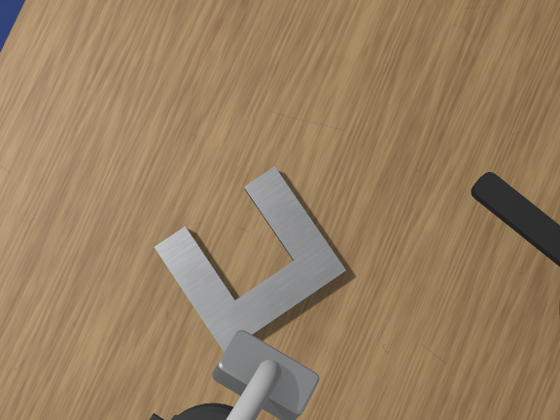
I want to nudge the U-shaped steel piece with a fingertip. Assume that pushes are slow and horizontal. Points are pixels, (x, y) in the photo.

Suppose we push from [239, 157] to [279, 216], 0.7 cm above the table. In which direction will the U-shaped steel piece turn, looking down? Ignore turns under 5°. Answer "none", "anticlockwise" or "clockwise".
clockwise
